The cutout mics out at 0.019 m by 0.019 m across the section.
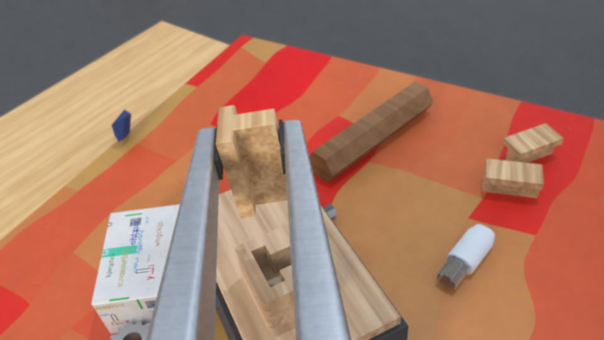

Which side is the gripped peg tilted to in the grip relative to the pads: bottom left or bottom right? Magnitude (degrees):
right, 5°
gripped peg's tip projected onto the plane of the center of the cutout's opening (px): (276, 248)
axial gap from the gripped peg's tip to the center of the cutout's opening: 30 mm
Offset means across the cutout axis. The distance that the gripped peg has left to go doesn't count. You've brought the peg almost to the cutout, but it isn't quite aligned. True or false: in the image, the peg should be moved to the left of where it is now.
False
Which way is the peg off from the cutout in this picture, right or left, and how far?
Left, 2 mm
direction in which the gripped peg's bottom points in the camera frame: [0.15, 0.71, 0.69]
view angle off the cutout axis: 38°
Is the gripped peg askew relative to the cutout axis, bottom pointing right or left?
right
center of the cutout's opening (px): (282, 258)
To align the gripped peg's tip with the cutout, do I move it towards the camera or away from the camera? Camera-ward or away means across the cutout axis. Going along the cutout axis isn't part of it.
towards
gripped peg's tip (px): (266, 196)
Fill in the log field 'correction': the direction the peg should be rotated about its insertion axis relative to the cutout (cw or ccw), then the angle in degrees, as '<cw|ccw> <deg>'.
ccw 22
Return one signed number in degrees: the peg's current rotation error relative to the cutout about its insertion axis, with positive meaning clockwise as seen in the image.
22
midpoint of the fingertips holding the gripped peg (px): (251, 132)
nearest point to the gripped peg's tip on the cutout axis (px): (273, 206)
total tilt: 3°
